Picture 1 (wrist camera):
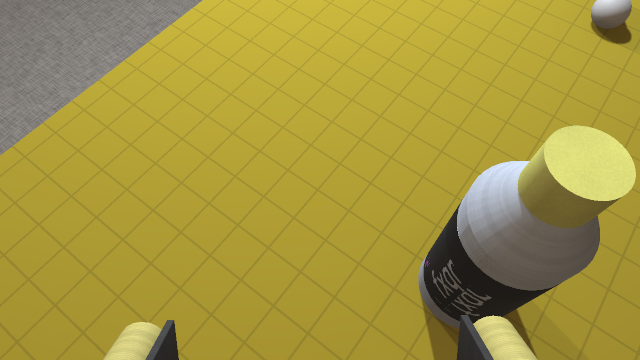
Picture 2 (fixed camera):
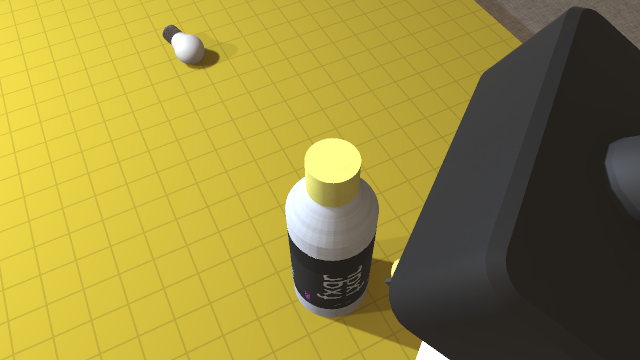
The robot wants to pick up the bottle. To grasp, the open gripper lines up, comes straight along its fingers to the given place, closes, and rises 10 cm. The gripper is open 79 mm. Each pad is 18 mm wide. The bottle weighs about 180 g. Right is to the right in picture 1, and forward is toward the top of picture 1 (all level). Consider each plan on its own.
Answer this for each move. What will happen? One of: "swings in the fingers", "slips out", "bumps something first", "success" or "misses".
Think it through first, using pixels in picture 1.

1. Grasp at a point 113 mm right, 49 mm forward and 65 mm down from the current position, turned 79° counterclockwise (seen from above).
Open fingertips: [569, 342] and [554, 181]
Their height above the table: 65 mm
Way in: clear.
The fingers overlap it by 7 mm from their tips.
They meet a corner or a slope.
That's too steep for friction to hold.
Answer: slips out

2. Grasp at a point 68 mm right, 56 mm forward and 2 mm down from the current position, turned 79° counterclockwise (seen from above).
Open fingertips: [518, 287] and [510, 89]
Their height above the table: 128 mm
Way in: clear.
The fingers overlap it by 29 mm from their tips.
Width at the pads: 27 mm
Once gripped, the pads press on it head-on.
Weight: about 180 g
Center of mass: [497, 250]
The pads can hold that.
Answer: success

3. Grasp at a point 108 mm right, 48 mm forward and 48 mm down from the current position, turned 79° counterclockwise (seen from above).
Open fingertips: [579, 339] and [561, 166]
Their height above the table: 82 mm
Way in: clear.
The fingers overlap it by 14 mm from their tips.
They meet a corner or a slope.
That's too steep for friction to hold.
Answer: slips out
